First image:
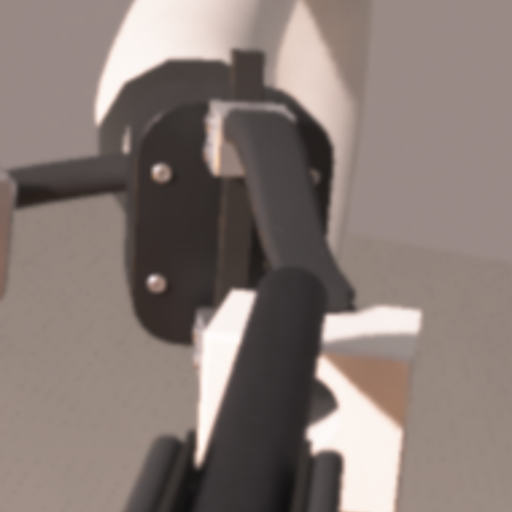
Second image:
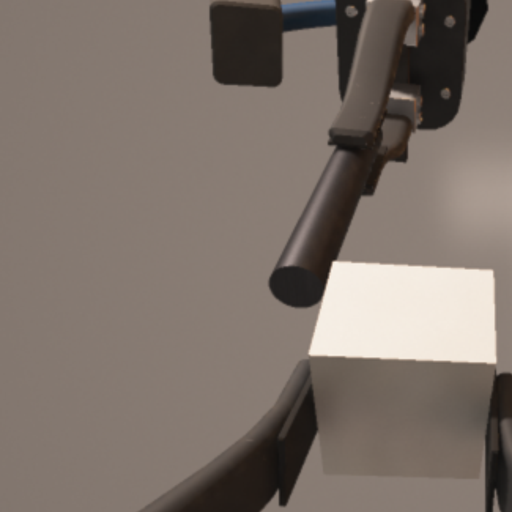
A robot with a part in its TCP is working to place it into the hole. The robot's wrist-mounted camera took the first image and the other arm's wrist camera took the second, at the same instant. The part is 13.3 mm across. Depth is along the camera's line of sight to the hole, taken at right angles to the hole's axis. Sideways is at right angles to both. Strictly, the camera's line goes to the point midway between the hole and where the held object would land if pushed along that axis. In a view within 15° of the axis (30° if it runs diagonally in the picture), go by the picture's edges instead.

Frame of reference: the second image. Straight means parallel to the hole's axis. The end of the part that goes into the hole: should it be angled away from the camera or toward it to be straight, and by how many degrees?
Away from the camera, 3°
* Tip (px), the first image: (291, 300)
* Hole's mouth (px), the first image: (297, 411)
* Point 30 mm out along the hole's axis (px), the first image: (271, 485)
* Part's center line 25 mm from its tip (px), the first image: (277, 359)
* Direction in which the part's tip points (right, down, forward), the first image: [-0.01, -0.33, 0.95]
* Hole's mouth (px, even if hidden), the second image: (397, 322)
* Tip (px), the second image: (296, 287)
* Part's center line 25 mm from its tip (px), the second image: (321, 229)
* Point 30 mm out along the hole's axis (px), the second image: (407, 242)
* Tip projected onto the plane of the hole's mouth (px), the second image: (288, 311)
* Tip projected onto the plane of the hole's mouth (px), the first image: (298, 287)
